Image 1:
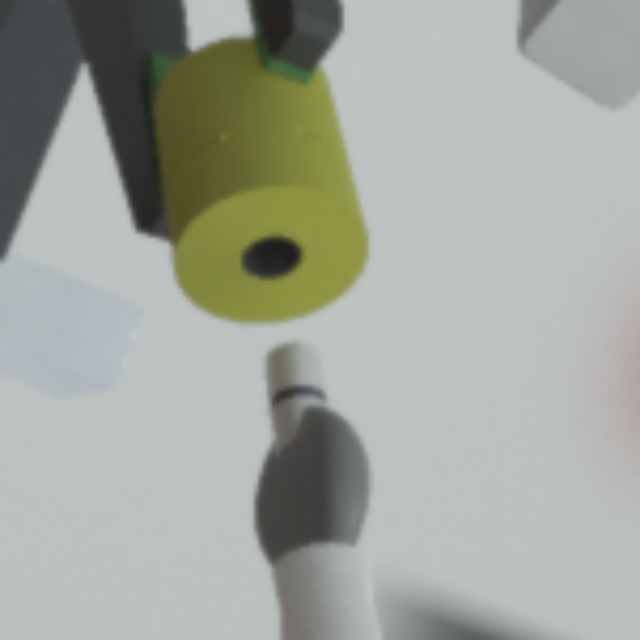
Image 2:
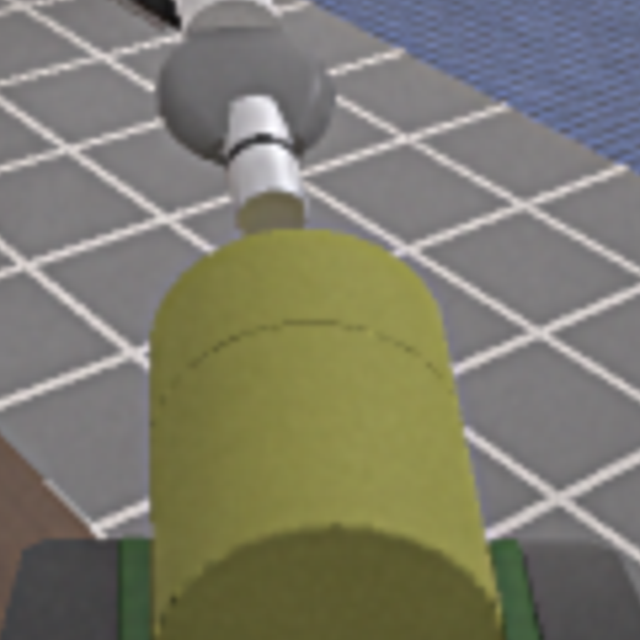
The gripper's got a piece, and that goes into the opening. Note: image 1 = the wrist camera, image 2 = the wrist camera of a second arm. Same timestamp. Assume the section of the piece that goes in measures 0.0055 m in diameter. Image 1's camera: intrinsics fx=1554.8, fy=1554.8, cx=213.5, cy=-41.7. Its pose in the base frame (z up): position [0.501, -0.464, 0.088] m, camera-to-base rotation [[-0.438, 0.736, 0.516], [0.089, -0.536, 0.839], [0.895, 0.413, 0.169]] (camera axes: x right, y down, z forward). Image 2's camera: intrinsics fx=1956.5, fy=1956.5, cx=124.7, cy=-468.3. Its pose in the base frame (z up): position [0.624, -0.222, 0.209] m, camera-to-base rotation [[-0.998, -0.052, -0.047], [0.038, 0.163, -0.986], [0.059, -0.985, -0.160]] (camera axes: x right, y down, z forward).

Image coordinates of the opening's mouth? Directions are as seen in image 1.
(271, 257)
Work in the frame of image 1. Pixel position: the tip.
(291, 358)
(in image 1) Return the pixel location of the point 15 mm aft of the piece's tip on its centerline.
(311, 500)
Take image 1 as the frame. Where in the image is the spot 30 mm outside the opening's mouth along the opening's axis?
(319, 513)
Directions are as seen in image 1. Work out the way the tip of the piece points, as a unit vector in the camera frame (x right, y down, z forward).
[-0.08, -0.66, 0.75]
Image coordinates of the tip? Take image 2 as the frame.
(272, 217)
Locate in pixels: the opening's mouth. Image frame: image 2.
(296, 347)
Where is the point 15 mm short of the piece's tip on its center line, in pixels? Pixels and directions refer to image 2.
(244, 89)
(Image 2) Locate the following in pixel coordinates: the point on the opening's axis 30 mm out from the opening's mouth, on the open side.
(268, 77)
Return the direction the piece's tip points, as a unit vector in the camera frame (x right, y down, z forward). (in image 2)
[0.08, 0.37, -0.92]
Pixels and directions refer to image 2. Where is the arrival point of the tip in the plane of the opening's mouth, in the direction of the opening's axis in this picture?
(284, 337)
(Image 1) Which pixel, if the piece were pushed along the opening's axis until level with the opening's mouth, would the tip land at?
(274, 265)
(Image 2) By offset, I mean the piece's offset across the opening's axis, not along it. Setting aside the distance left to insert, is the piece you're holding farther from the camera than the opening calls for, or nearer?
Nearer
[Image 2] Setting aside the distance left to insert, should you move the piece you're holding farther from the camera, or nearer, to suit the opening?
Farther
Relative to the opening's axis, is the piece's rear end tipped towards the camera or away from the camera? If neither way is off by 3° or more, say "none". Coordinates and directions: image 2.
none
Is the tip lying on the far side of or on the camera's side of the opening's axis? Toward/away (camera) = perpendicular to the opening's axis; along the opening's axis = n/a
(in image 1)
Far side
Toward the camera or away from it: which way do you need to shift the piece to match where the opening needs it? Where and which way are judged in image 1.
Toward
